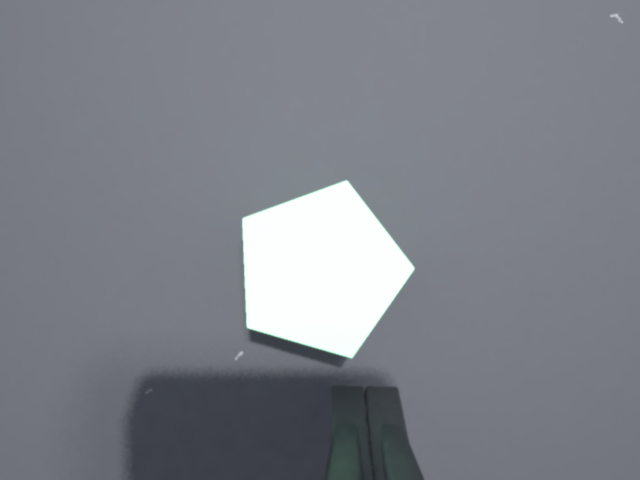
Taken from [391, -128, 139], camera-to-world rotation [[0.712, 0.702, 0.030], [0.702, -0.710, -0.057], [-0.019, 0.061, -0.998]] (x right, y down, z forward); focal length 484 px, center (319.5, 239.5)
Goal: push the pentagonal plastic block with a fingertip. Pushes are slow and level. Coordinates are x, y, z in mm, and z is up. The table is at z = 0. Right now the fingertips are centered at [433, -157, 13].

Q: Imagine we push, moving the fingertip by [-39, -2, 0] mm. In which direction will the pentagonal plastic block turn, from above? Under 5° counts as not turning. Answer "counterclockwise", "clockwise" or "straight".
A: clockwise

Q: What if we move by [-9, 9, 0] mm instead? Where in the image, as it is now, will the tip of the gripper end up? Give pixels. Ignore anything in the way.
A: [364, 348]
